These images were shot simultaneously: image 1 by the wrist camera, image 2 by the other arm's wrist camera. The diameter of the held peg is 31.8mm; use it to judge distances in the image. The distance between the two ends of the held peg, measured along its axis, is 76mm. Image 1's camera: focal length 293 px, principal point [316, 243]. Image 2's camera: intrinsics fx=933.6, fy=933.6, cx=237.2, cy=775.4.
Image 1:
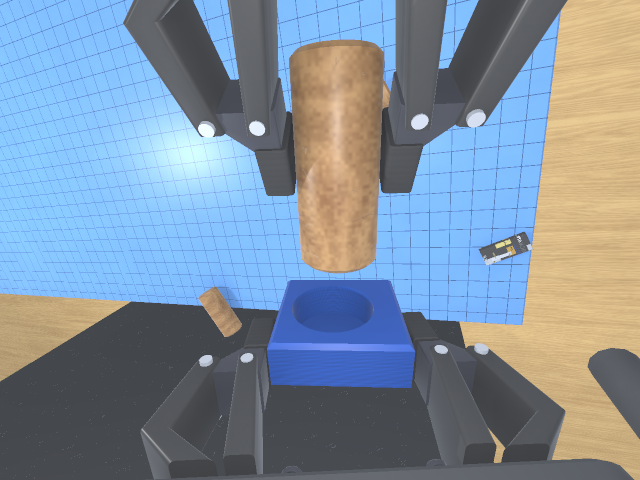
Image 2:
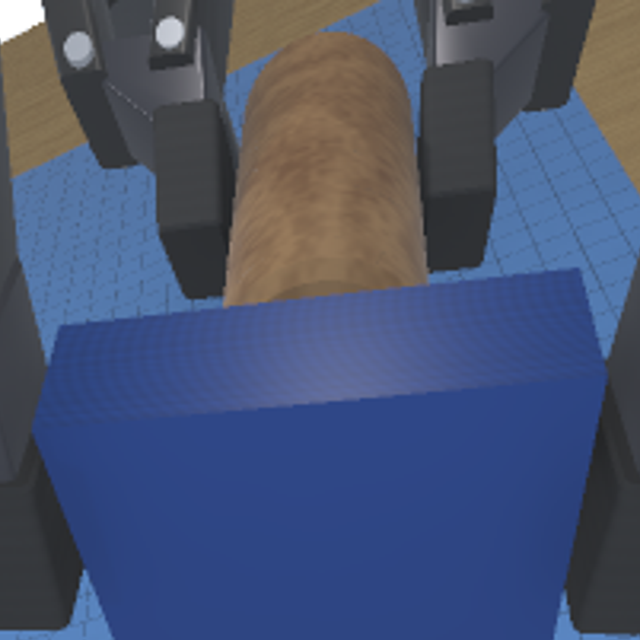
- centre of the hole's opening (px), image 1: [332, 306]
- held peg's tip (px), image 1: [338, 258]
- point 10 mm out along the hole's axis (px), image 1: [332, 287]
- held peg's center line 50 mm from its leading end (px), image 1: [336, 134]
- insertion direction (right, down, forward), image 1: [0.04, 0.93, 0.37]
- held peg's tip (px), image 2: [325, 373]
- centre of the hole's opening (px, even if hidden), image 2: [302, 487]
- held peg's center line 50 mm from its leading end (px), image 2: [326, 198]
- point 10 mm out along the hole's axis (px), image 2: [303, 438]
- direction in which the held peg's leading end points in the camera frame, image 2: [-0.05, 0.84, -0.53]
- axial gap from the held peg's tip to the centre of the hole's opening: 2.41 cm
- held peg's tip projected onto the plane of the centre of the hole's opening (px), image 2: [324, 485]
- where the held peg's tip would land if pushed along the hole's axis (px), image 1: [338, 306]

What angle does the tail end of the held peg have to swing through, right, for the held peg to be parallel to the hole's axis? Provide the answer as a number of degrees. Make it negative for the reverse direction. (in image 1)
0

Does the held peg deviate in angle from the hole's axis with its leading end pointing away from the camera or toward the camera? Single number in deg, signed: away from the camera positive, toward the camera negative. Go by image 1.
0
